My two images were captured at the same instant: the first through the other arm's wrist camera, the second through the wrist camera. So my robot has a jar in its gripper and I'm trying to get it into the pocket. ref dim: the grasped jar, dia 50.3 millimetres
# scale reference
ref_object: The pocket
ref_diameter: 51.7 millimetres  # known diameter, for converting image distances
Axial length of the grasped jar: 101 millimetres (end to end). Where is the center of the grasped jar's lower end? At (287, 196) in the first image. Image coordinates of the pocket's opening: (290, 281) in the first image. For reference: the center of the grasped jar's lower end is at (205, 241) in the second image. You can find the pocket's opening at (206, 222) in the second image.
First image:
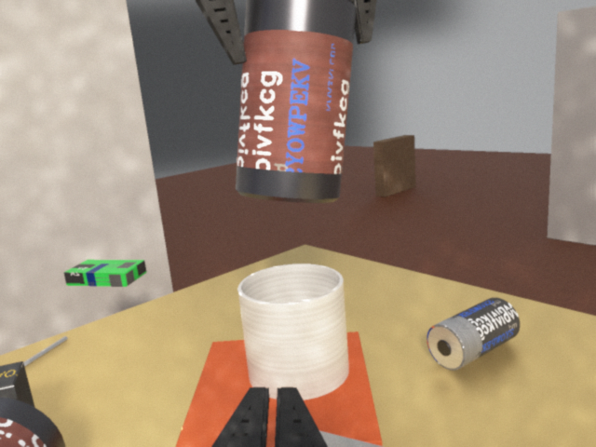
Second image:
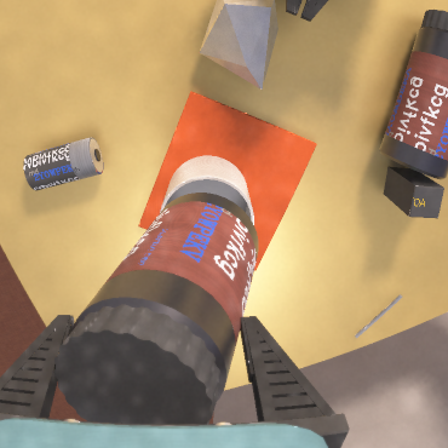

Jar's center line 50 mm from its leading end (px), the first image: (295, 90)
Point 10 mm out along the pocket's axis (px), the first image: (288, 263)
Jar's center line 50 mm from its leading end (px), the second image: (177, 299)
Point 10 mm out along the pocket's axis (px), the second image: (206, 228)
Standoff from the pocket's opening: 47.3 mm
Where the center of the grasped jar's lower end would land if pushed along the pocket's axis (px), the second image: (207, 207)
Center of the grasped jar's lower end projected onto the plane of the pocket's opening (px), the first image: (296, 287)

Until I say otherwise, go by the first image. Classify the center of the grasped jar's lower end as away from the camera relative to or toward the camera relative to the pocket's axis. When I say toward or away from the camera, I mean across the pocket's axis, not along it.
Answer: Toward

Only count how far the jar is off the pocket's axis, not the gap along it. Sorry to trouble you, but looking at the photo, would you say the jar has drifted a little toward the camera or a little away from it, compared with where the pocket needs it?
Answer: toward

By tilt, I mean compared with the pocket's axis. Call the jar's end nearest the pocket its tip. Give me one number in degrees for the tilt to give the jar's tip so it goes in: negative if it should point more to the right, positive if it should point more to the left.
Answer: -9°

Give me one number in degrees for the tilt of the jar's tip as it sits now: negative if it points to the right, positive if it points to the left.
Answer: +9°

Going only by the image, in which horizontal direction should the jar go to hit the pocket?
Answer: Leftward

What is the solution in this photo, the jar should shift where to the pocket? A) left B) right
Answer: A

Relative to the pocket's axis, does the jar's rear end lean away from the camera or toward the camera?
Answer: Away

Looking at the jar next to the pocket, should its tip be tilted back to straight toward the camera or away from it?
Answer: Its tip should be tilted back away from the camera.

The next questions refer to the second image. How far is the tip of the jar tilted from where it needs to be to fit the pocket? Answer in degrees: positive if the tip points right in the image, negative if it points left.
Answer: +11°

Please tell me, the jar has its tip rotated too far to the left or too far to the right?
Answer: Too far to the right.

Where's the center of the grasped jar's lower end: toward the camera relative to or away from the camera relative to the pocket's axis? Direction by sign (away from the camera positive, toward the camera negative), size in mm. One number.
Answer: -8.9

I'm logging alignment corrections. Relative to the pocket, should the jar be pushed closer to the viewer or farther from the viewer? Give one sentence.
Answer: It should be pushed farther from the viewer.
